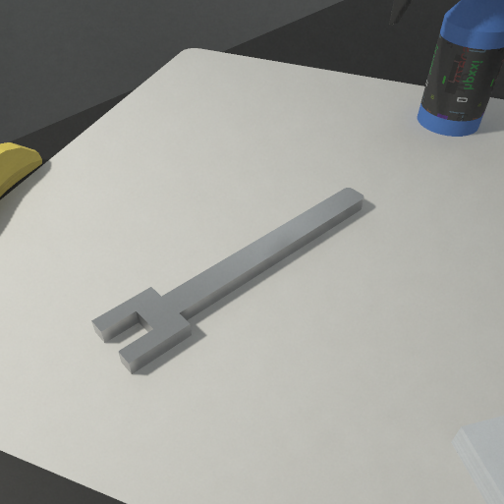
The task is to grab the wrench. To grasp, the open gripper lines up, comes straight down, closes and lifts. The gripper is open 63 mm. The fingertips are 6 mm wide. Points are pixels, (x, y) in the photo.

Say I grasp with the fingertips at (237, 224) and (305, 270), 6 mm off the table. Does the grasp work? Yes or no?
Yes
